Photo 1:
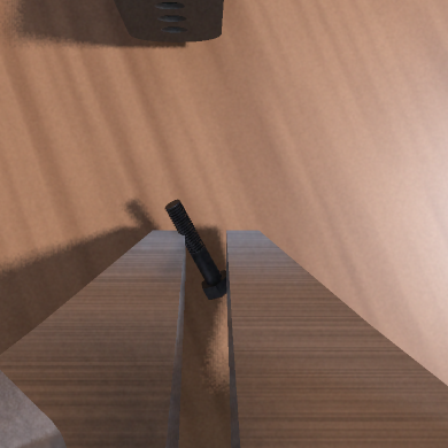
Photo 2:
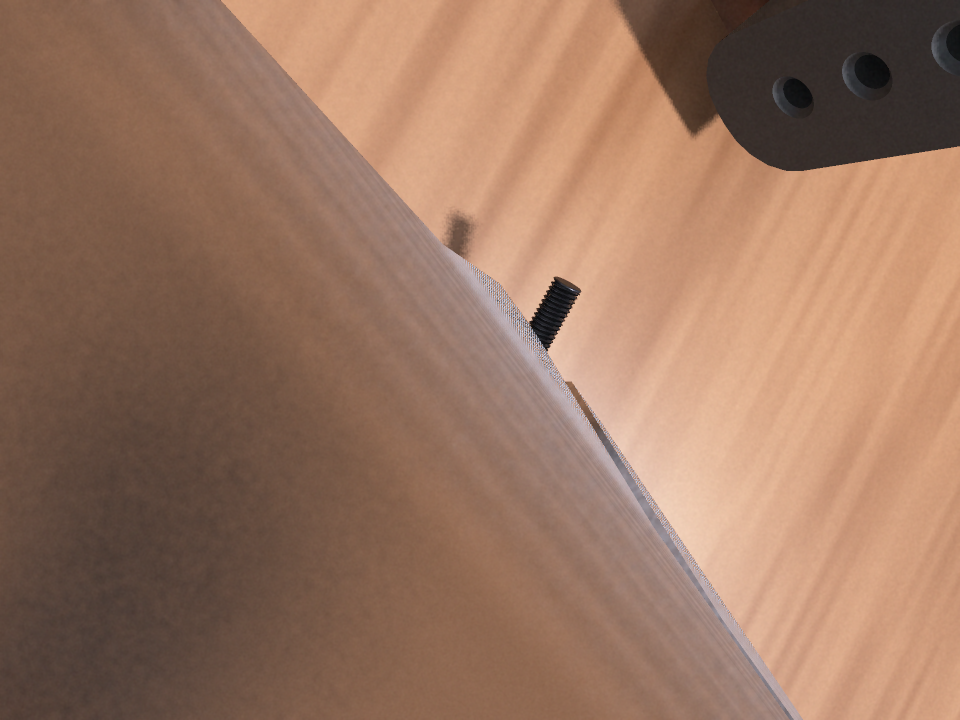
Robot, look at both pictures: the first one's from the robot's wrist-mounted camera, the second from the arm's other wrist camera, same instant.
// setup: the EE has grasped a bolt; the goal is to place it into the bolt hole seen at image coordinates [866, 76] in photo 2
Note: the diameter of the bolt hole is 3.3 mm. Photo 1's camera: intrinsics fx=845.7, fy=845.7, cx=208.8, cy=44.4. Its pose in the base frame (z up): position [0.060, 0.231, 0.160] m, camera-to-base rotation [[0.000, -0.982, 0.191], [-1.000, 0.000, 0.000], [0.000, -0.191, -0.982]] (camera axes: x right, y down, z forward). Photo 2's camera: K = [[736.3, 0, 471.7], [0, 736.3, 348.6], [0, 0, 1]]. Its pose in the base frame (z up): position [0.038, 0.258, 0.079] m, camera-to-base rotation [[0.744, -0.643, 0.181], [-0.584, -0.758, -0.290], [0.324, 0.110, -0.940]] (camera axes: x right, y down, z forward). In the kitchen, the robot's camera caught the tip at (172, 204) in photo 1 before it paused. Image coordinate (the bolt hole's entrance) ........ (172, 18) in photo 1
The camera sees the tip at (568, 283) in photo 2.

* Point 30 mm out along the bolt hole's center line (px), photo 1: (170, 207)
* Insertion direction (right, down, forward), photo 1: [0.00, -0.98, 0.19]
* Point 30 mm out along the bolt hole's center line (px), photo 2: (623, 293)
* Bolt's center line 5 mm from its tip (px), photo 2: (542, 329)
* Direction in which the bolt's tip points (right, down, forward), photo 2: [0.45, -0.85, -0.29]
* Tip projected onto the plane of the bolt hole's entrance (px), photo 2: (779, 99)
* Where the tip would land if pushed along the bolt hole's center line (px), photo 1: (173, 31)
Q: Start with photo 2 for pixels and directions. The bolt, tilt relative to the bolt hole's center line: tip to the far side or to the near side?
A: Near side
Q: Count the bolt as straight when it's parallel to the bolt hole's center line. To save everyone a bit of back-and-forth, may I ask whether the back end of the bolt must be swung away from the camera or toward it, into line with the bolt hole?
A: Toward
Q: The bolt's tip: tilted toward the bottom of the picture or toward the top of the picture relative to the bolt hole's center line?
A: Up
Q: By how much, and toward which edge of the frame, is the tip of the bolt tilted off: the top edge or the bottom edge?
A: 19.0° toward the top edge
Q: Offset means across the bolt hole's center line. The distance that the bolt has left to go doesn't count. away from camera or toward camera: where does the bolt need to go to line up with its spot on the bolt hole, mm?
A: toward camera, 9.7 mm
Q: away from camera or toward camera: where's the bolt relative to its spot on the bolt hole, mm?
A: away from camera, 9.7 mm
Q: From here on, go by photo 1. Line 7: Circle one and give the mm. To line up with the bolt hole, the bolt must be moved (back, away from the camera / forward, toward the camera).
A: Forward, toward the camera, 10.4 mm
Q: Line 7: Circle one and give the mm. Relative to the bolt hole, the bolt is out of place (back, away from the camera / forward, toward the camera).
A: Back, away from the camera, 10.4 mm
